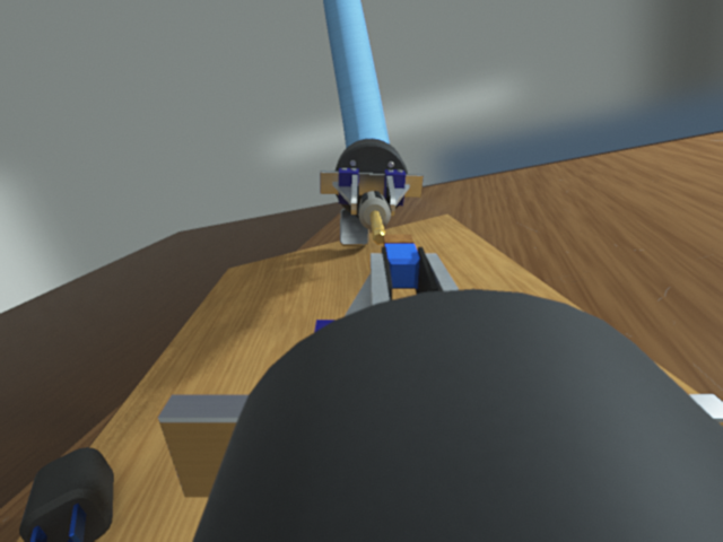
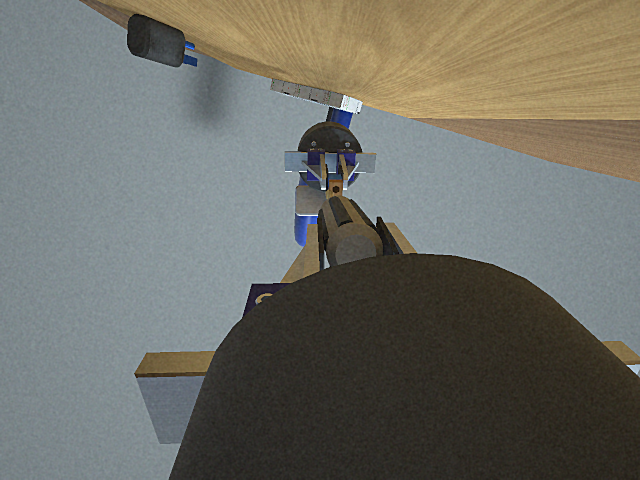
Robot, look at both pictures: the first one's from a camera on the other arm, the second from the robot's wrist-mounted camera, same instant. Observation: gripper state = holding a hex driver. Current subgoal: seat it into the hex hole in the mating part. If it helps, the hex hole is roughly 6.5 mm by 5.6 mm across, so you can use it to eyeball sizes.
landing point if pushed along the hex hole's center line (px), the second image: (328,188)
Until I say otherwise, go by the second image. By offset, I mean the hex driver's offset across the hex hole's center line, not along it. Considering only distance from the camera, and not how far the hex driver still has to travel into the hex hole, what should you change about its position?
Move it farther from the camera
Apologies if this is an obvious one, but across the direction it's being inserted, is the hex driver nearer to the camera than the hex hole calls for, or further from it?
nearer
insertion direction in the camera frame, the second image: [-0.03, -0.44, 0.90]
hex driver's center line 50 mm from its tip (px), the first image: (376,221)
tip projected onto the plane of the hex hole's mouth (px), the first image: (380,249)
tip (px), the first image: (379,238)
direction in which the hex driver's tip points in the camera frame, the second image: [-0.04, -0.28, 0.96]
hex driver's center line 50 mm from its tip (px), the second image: (334,205)
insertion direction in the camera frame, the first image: [0.00, 0.44, -0.90]
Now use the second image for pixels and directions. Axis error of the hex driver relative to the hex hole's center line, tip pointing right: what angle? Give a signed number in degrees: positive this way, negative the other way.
-3
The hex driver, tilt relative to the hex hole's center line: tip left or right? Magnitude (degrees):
left, 3°
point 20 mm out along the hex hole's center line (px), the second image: (337,197)
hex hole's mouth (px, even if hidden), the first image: (396,248)
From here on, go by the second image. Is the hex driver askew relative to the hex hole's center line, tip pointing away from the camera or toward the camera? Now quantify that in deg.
away, 10°
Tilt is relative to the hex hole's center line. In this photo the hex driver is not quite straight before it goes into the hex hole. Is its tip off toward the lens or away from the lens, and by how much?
Away from the lens, 10°
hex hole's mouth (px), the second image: (336,189)
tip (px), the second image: (328,193)
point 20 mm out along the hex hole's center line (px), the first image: (393,230)
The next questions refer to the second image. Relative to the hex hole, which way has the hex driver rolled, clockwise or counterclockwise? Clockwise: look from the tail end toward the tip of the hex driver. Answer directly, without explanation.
counterclockwise
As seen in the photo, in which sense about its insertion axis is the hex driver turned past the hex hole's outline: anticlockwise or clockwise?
anticlockwise
